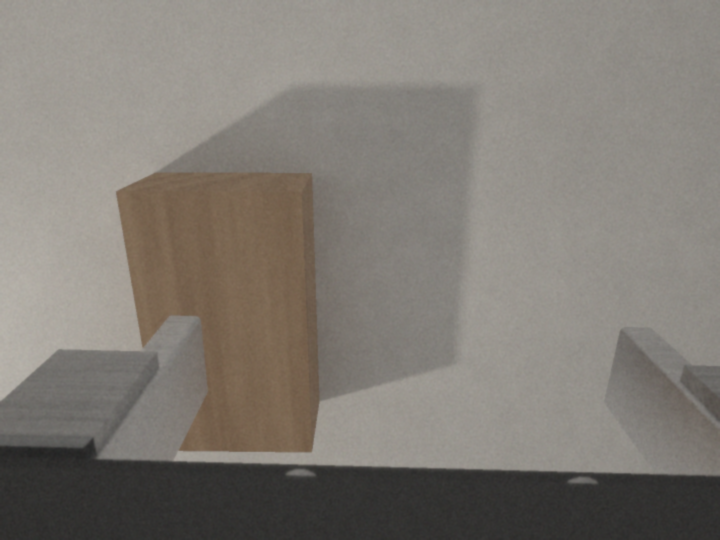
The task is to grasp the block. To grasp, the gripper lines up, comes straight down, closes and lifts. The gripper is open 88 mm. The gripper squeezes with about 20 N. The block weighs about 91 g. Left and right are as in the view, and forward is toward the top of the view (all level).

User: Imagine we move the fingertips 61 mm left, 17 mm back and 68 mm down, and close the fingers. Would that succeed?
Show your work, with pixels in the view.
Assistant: Open fingertips: [94, 298] and [342, 304]
Their height above the table: 11 mm
Way in: clear.
The fingers overlap it by 19 mm from their tips.
Width at the pads: 53 mm
Once gripped, the pads press on it head-on.
Weight: about 91 g
Center of mass: [234, 314], 3 mm horizontally from the middle of where it's gripped
The pads can hold that.
Answer: Yes.

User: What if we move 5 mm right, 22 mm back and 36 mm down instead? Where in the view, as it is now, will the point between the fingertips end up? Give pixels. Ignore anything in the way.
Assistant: [413, 363]
